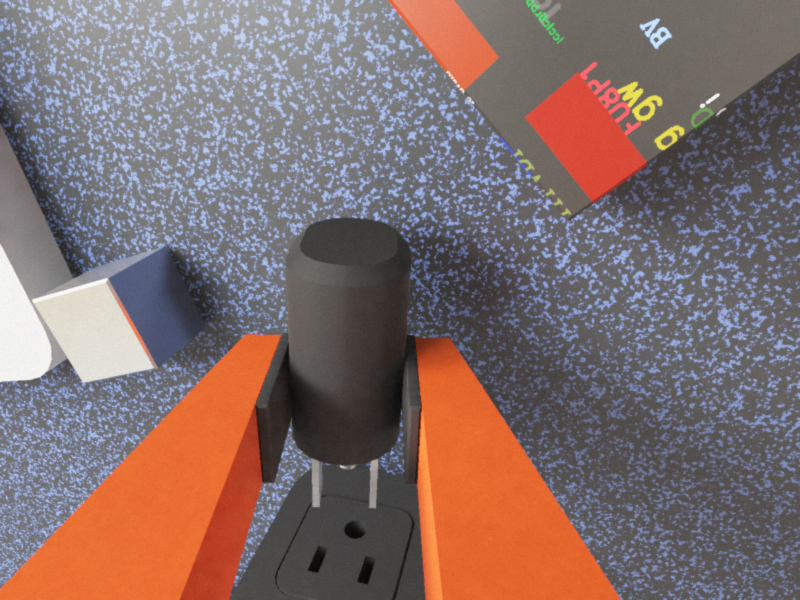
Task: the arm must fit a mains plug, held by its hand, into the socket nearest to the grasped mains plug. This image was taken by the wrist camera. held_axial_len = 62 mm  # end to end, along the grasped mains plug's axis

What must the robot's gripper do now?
Roll the mains plug 14° clockwise, as seen from its tail end. Then push it straight in.
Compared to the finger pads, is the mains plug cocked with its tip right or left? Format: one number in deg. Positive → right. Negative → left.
-1
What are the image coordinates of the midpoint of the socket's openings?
[348, 547]
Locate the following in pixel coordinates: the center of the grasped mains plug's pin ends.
[346, 481]
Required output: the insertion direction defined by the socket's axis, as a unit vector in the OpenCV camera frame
[-0.02, 0.90, 0.44]
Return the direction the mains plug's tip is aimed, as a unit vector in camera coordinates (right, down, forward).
[-0.05, 0.89, 0.45]
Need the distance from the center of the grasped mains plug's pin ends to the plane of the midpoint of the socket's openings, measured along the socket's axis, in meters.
0.022 m
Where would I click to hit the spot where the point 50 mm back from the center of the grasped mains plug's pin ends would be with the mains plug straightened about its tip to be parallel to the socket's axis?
[340, 292]
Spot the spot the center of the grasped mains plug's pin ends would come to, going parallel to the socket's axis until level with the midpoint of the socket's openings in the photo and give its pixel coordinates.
[348, 547]
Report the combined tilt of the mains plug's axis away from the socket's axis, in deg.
2°
